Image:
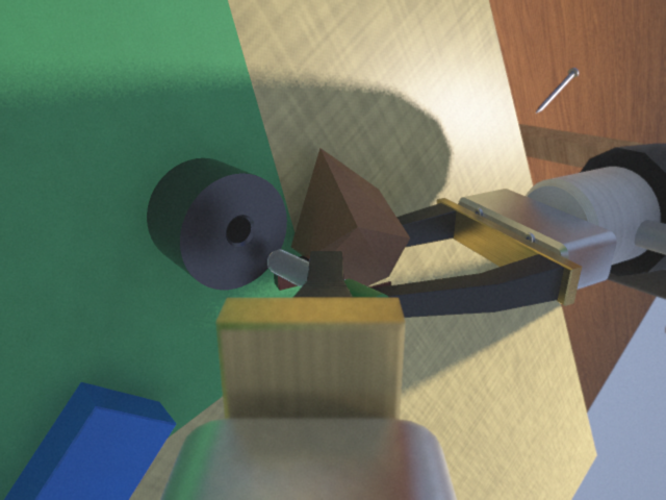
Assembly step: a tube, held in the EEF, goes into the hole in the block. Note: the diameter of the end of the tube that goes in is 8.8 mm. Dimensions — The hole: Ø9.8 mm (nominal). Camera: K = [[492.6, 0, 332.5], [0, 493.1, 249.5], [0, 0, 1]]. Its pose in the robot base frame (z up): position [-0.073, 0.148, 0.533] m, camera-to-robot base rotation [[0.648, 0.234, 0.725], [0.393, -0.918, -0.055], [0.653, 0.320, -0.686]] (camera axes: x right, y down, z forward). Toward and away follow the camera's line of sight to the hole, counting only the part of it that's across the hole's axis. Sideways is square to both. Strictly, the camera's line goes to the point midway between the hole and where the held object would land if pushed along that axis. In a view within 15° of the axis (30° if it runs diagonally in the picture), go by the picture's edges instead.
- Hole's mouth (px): (240, 231)
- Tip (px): (276, 260)
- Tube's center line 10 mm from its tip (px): (292, 268)
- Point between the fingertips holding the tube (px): (326, 283)
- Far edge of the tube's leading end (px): (283, 264)
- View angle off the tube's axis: 39 degrees
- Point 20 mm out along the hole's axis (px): (273, 249)
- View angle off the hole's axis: 36 degrees
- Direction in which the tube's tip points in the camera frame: [-0.65, -0.27, 0.71]
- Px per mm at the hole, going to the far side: 2.3
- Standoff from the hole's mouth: 6.2 mm
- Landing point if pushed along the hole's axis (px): (266, 254)

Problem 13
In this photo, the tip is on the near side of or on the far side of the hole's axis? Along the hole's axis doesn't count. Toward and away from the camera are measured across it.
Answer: Far side

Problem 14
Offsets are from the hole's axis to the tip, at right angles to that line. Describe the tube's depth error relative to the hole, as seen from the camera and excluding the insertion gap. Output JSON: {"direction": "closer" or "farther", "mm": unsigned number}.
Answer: {"direction": "farther", "mm": 15.7}

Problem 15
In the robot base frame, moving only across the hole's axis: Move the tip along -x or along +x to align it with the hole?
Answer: -x

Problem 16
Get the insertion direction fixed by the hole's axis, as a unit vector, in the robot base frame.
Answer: [0.00, 0.00, -1.00]

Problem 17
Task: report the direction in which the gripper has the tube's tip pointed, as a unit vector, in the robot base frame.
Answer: [0.04, -0.05, -1.00]

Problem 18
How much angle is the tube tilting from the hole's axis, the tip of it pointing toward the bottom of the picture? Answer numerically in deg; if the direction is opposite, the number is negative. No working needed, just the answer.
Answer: 2

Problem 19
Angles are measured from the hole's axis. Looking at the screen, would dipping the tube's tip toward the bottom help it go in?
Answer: No
